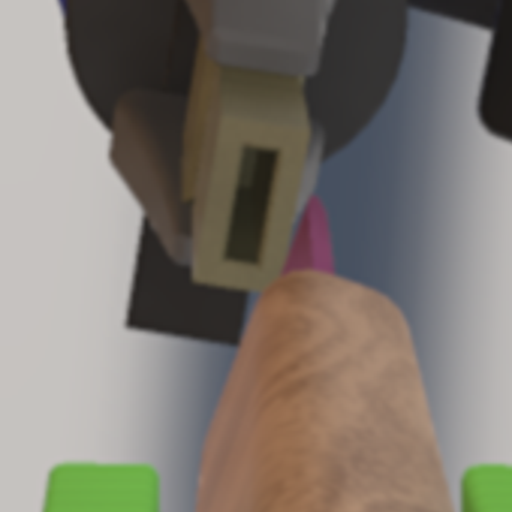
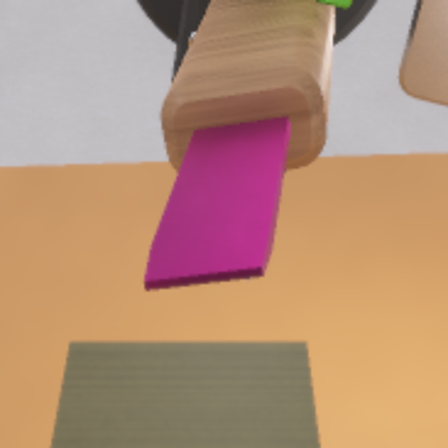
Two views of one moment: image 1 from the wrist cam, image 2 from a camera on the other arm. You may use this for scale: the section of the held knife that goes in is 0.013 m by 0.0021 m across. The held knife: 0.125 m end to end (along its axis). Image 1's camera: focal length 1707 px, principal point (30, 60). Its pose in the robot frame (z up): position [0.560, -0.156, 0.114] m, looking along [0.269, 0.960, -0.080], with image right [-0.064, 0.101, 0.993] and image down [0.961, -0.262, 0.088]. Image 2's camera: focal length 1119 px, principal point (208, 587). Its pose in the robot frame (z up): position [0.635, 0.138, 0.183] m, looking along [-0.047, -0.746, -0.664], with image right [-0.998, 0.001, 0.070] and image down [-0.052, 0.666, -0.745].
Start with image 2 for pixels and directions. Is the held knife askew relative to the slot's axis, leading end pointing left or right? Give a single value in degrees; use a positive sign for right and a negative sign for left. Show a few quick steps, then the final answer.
Leading end at (203, 279)
50 mm back along its center line: (242, 130)
If it were straight, that would be at (204, 107)
The difference has a component of 38.5 px right
At about 7.35 px/mm, that's 38.5 / 7.35 = 5.2 mm
Its tail end leans asin(5.2 / 50) = 6° that way, so its leading end points left
Answer: -6

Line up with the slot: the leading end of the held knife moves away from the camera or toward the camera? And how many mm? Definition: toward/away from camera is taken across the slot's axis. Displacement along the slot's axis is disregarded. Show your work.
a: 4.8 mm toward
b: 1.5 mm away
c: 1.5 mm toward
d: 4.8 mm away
Image 2: leading end at (203, 279), slot at (188, 392)
Image 1: leading end at (296, 244), slot at (250, 207)
Let g be the gap along the axis, d the offset away from image 2's camera, and s the offset to the right in image 2
s ≈ 1.2 mm
In image 2 it looks 11.4 mm out along the axis: 0.53 g - 0.85 d + 0.01 s = 11.4
In image 1 it looks 4.9 mm across the axis (right is positive): -0.97 d + 0.22 s = 4.9
Solving: g = 13.8 mm, d = -4.8 mm
Answer: d

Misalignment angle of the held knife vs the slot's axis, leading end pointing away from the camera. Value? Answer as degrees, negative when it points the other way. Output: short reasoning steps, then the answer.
Leading end at (203, 279)
50 mm back along its center line: (242, 130)
If it were straight, that would be at (204, 107)
The difference has a component of 21.6 px away from the camera
At about 7.52 px/mm, that's 21.6 / 7.52 = 2.9 mm
Its tail end leans asin(2.9 / 50) = 3° that way, so its leading end points toward the camera
Answer: -3

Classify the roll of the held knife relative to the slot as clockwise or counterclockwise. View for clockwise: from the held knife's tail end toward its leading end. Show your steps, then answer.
Across its leading end, its midline runs from (144, 286) to (262, 271)
Matched to the slot, that would run from (143, 276) to (263, 281)
So it's rolled about 10° clockwise
Answer: clockwise

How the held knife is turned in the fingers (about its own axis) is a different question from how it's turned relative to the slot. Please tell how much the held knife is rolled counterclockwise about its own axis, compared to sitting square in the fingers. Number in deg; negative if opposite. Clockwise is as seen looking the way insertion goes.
-21

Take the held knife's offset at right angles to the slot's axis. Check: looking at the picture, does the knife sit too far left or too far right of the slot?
Too far right

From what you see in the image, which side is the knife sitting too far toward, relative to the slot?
The right
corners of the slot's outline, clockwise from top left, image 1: (243, 147), (278, 152), (257, 266), (223, 261)
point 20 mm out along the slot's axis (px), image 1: (255, 268)
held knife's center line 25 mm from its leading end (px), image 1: (299, 308)
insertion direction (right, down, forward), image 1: [0.10, -0.26, 0.96]
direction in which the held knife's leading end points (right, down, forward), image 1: [0.14, -0.15, 0.98]
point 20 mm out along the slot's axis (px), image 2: (191, 293)
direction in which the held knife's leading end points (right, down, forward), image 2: [-0.10, 0.62, -0.78]
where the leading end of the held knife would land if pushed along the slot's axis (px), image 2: (202, 349)
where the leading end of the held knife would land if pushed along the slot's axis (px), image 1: (290, 203)
